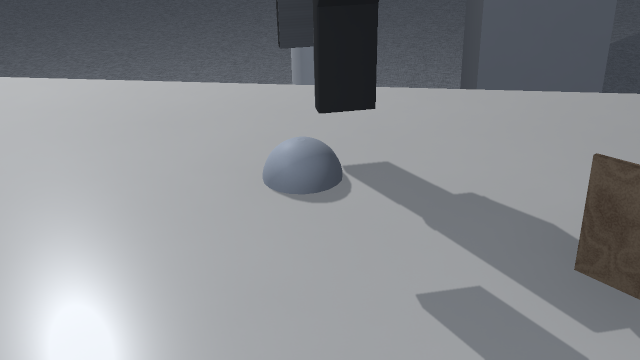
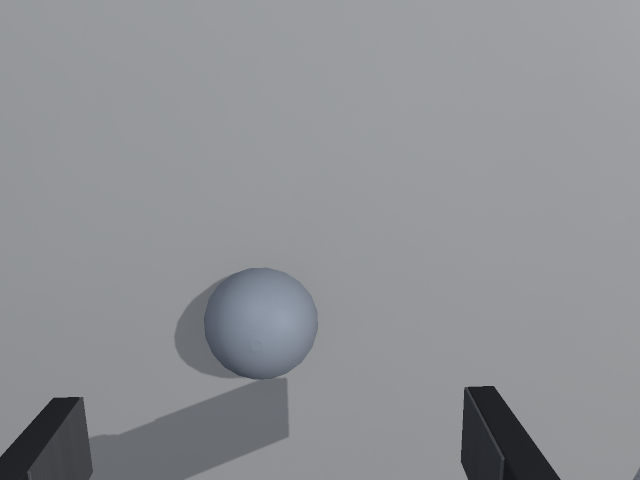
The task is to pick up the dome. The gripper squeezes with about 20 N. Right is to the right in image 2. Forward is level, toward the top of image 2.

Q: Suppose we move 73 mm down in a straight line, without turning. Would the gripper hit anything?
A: Yes.
